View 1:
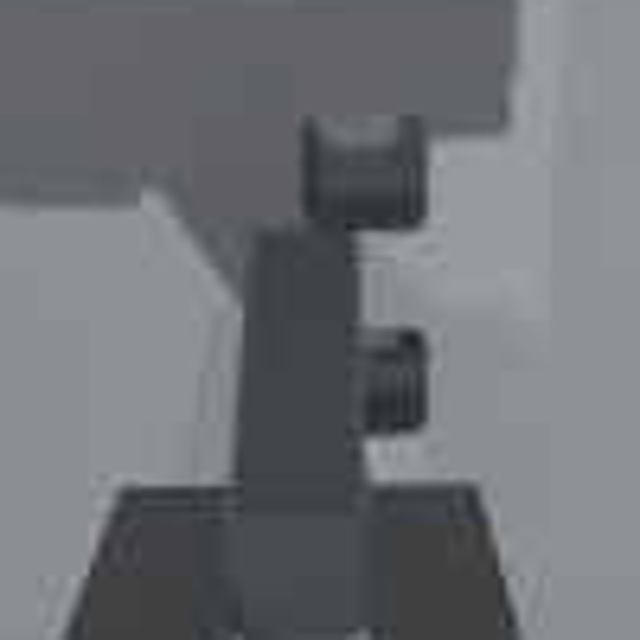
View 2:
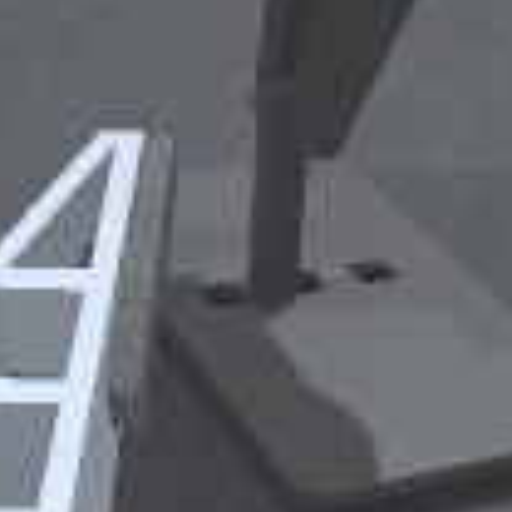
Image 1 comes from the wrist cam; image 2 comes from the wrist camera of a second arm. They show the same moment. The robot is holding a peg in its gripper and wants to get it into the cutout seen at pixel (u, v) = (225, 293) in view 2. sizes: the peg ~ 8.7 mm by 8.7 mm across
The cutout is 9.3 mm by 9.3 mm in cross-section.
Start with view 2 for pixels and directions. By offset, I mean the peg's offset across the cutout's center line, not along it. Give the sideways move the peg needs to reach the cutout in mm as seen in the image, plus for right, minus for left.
-9.6 mm

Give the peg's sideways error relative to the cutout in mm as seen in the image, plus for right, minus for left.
+9.6 mm
